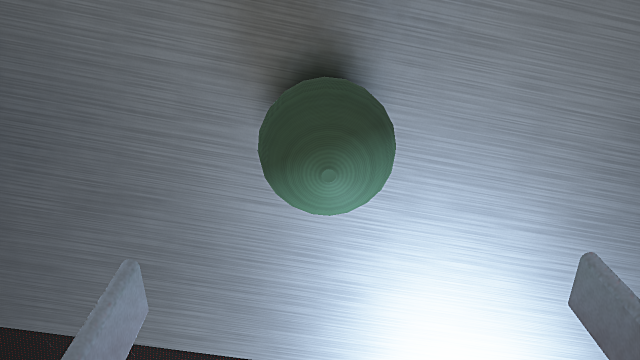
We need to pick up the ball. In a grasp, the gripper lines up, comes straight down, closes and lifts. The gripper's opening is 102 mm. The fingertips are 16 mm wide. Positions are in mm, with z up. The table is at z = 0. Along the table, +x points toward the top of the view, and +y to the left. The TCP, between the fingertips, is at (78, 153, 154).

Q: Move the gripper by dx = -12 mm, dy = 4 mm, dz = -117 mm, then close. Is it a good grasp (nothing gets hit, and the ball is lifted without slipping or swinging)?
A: Yes.

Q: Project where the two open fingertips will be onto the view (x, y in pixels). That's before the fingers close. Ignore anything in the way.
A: (220, 151) and (434, 148)

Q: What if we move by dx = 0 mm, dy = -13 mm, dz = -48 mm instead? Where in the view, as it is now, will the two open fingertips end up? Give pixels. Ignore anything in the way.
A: (231, 194) and (538, 190)

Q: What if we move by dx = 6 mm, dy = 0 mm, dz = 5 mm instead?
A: (134, 279) and (589, 272)
